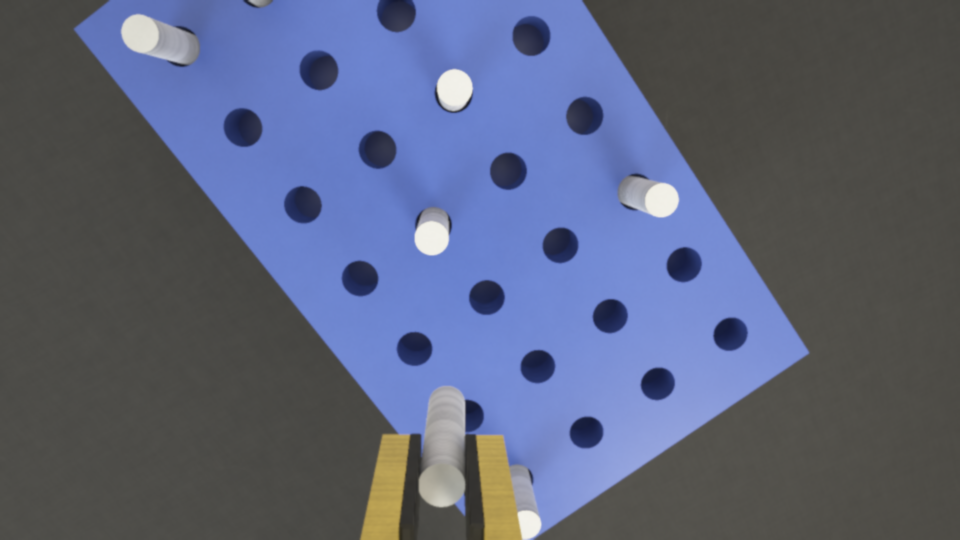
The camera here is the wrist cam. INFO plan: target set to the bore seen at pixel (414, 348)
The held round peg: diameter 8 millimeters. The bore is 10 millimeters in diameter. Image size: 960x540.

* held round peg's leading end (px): (446, 402)
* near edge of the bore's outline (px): (415, 331)
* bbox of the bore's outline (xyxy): [396, 331, 432, 366]
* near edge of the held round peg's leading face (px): (448, 385)
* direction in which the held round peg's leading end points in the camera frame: [-0.02, -0.19, 0.98]
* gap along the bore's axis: 41.3 mm
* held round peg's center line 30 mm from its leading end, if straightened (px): (446, 464)
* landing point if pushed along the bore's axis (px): (446, 347)

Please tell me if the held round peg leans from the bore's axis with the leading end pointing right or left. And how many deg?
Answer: right, 1 deg

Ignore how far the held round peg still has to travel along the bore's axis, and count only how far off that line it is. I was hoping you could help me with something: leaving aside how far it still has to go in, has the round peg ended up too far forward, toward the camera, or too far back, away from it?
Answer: forward

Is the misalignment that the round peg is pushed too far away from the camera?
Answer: No
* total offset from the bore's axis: 9.0 mm
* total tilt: 1 deg
